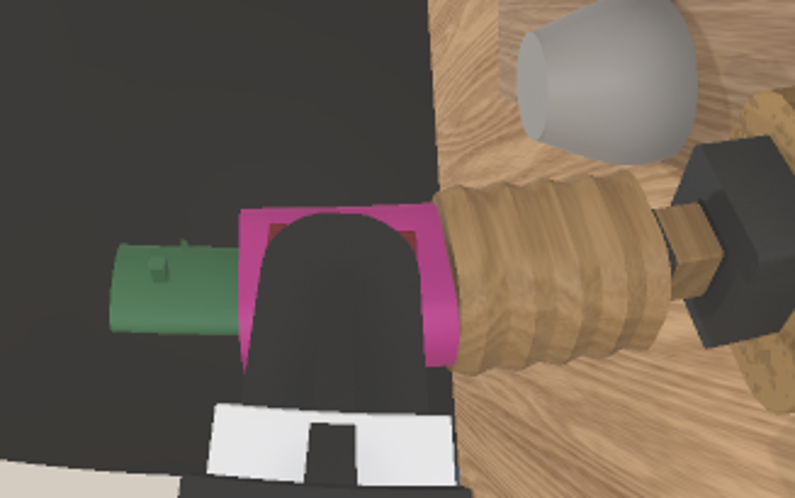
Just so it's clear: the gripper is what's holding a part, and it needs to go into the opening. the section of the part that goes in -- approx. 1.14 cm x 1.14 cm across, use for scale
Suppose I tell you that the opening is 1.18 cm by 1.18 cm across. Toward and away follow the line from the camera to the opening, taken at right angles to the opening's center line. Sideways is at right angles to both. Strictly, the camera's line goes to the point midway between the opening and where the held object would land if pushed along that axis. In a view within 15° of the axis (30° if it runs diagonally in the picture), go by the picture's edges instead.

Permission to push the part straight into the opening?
Yes. It's lined up and straight, so guide it straight in.
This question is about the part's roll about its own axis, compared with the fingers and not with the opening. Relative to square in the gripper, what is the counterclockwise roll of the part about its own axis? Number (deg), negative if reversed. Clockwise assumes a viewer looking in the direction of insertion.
0
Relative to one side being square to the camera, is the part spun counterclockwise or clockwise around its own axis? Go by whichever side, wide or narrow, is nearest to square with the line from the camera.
Counterclockwise
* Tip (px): (701, 248)
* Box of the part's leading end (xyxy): [681, 202, 724, 294]
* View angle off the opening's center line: 63°
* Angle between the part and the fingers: 84°
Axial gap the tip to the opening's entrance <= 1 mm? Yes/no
Yes
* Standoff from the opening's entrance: 0 mm
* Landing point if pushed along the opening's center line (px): (703, 248)
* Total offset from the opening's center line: 0 mm
